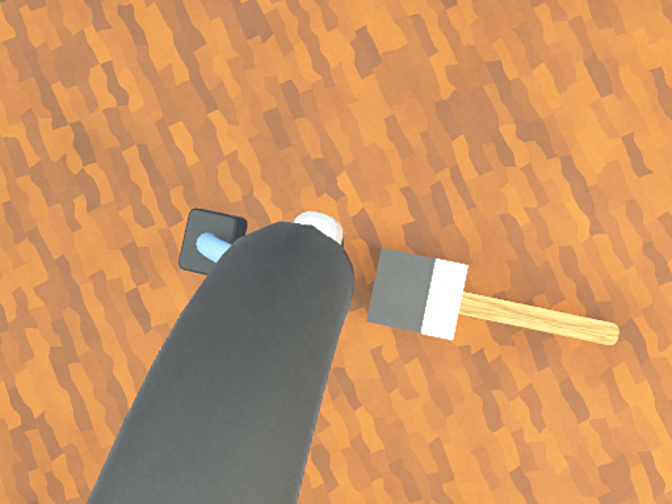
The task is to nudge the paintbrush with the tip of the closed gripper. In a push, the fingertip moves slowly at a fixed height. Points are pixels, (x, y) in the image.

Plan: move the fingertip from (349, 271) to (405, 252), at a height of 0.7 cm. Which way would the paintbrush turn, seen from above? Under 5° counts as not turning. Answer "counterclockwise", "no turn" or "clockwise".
clockwise
